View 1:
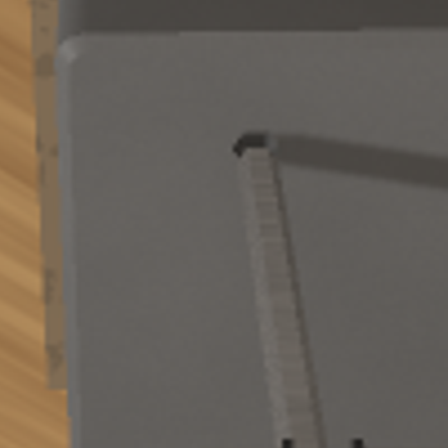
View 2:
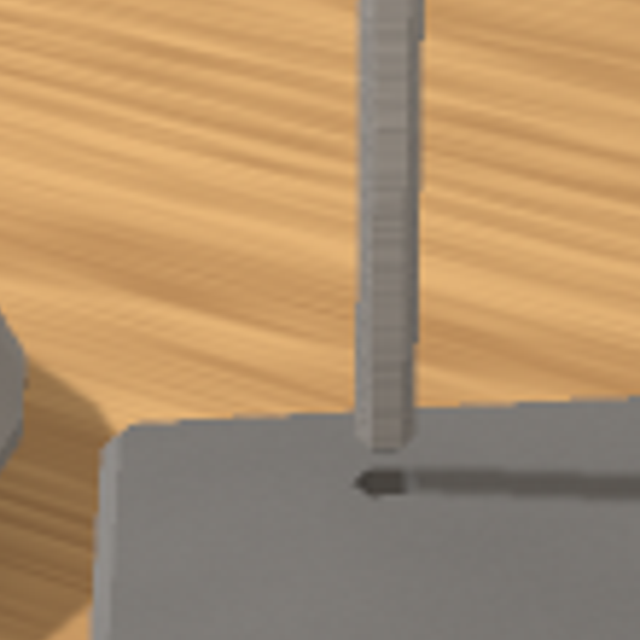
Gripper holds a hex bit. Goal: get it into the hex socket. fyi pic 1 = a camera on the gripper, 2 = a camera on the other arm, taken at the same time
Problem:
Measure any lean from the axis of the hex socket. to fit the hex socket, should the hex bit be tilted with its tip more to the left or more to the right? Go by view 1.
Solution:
right
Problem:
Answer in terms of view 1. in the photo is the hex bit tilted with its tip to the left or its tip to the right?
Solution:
left
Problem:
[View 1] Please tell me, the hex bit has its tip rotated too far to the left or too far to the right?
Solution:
Too far to the left.
